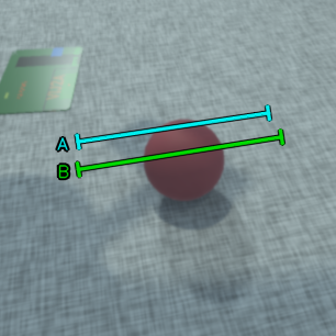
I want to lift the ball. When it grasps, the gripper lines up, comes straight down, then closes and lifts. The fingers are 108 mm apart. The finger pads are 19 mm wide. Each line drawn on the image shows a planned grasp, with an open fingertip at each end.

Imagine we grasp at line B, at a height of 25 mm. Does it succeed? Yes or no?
Yes
